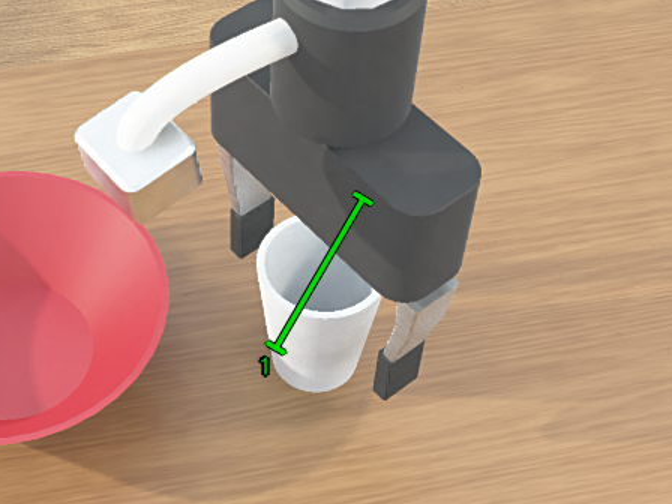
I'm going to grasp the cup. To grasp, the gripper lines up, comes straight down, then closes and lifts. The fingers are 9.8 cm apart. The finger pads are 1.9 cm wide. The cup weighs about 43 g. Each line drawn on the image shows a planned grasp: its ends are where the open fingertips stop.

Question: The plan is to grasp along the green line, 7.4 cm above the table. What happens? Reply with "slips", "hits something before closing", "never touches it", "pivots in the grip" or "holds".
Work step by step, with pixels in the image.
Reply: Open fingertips: [275, 347] and [363, 198]
Way in: clear.
The fingers overlap it by 0.5 cm from their tips.
Width at the pads: 6.1 cm
Once gripped, the pads press on it head-on.
Weight: about 43 g
Center of mass: [318, 313], 0.1 cm horizontally from the middle of where it's gripped
The pads can hold that.
Answer: holds
